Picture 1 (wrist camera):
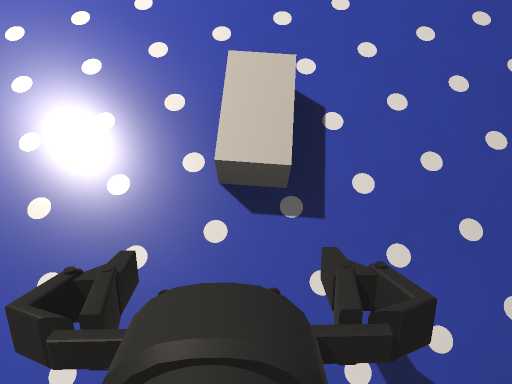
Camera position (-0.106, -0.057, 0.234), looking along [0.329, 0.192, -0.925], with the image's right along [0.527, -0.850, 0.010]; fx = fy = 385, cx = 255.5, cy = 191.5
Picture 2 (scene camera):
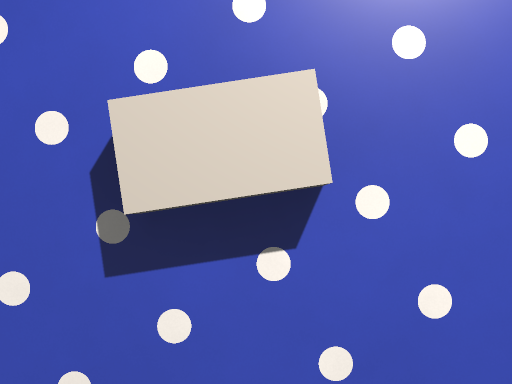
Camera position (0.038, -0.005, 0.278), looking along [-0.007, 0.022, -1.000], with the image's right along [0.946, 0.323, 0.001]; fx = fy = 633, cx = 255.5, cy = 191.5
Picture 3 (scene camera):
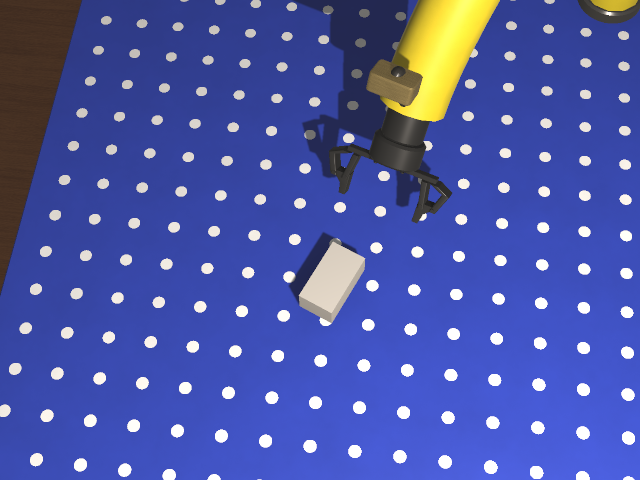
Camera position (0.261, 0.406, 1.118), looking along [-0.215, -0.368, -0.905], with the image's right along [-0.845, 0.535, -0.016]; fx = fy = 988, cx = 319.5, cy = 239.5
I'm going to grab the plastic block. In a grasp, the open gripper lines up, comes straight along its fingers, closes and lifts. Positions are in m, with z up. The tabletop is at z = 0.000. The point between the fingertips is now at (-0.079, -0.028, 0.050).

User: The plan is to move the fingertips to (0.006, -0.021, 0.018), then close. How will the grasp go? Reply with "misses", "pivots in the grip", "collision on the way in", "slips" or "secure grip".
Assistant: collision on the way in
